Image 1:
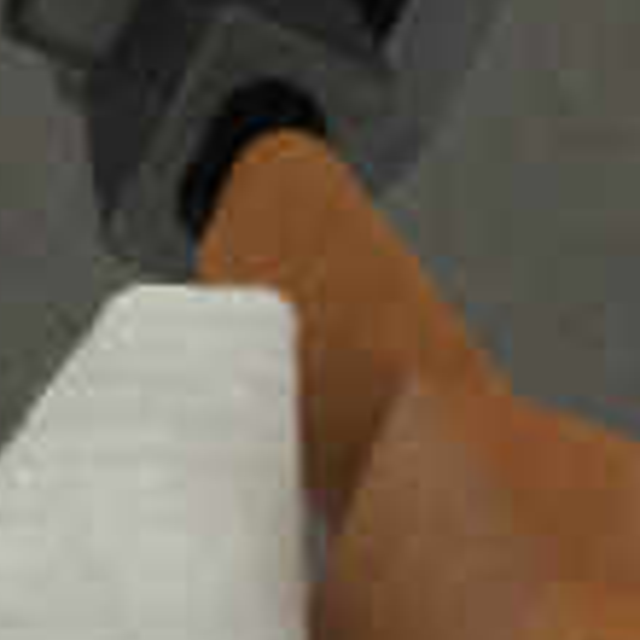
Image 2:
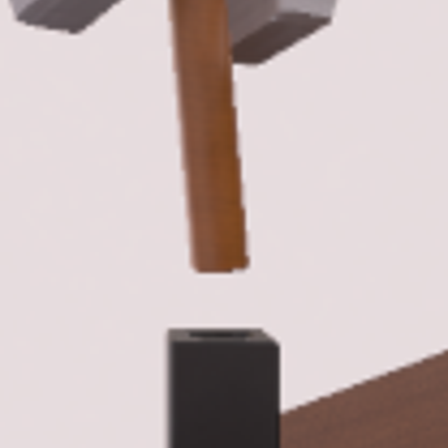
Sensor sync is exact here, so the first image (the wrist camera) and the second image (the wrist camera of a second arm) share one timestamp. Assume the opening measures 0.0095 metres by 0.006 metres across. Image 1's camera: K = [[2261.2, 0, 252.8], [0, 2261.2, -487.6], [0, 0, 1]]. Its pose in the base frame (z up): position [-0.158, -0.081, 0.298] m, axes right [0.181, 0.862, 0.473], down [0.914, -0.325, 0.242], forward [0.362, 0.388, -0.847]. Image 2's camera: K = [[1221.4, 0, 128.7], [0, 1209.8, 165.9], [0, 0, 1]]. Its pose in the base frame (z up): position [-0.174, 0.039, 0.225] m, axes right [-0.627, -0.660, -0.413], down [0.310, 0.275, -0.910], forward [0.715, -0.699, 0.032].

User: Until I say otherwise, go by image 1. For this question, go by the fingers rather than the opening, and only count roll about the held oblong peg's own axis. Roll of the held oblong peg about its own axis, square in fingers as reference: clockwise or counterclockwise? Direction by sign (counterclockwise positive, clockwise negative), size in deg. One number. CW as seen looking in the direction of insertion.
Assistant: -23
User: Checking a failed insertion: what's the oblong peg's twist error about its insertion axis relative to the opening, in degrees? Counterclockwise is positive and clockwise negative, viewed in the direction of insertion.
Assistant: 4°
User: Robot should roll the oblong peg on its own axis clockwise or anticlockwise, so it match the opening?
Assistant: clockwise
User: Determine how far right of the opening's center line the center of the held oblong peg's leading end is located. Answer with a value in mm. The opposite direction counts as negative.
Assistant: -0.1
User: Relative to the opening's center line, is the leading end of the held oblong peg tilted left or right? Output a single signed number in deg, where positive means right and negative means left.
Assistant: -6
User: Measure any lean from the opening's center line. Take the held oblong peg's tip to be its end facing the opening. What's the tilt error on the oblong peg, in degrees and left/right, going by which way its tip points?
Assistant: 6° left
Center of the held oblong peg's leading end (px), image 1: (269, 221)
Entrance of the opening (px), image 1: (254, 171)
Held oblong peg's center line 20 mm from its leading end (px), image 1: (385, 409)
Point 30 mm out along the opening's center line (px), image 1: (348, 462)
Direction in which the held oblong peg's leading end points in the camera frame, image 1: [-0.22, -0.06, 0.97]
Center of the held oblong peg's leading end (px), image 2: (219, 268)
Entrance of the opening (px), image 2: (219, 334)
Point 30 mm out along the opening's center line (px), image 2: (218, 39)
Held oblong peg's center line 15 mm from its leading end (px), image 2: (207, 121)
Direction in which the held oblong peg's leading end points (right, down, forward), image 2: [0.09, 1.00, 0.01]
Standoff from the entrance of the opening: 6.6 mm
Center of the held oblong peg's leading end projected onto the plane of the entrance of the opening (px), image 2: (220, 334)
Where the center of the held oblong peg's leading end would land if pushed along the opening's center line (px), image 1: (253, 171)
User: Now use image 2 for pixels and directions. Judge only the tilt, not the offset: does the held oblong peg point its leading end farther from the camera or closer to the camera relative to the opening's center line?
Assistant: Farther
